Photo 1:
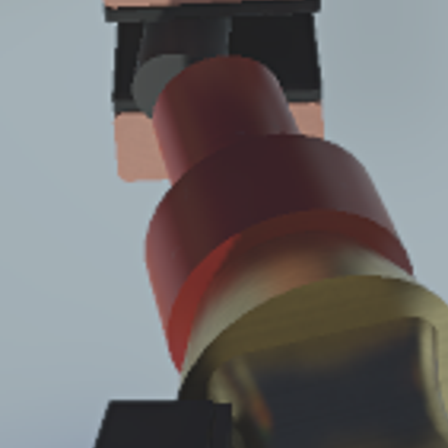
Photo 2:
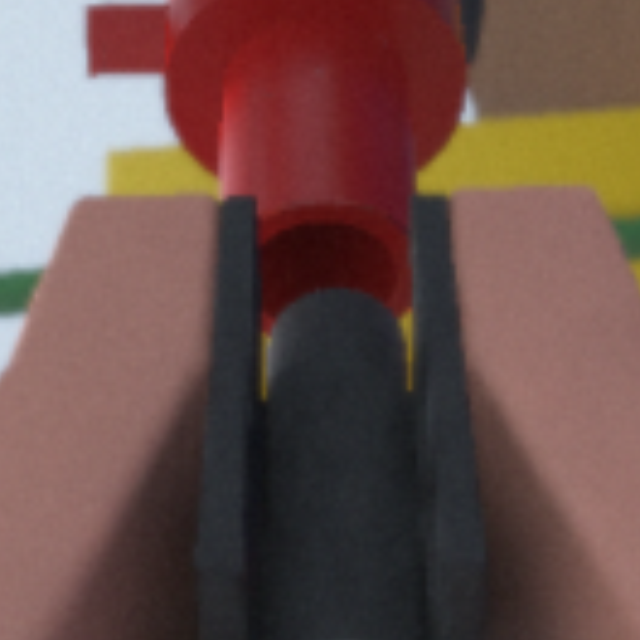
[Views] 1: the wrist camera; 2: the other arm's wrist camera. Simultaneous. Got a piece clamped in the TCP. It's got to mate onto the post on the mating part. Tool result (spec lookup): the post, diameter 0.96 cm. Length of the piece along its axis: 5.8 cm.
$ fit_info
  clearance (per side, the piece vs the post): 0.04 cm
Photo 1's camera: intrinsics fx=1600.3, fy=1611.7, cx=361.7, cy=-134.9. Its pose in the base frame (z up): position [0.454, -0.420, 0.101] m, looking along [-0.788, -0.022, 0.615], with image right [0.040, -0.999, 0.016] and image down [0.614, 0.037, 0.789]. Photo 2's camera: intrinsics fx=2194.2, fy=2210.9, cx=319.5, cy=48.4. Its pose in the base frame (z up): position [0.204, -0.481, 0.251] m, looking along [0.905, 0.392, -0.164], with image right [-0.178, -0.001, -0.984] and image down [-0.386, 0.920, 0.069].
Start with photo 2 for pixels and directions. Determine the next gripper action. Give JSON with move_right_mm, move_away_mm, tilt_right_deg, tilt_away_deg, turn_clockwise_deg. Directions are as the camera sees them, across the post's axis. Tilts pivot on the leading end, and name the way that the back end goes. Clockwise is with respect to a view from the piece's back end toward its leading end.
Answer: {"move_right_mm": 0.9, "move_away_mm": 4.6, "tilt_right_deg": 1, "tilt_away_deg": 17, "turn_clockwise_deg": 0}
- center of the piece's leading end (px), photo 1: [217, 110]
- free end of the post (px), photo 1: [176, 90]
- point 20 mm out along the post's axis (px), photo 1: [155, 213]
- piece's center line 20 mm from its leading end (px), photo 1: [263, 232]
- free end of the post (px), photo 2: [337, 351]
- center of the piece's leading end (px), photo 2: [322, 277]
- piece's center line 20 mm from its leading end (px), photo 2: [315, 92]
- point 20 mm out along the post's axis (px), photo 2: [334, 225]
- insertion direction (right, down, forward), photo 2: [0.00, 0.36, -0.93]
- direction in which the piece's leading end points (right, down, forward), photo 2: [0.02, 0.62, -0.79]
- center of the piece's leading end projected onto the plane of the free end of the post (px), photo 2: [322, 292]
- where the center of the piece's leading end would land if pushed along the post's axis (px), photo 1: [219, 97]
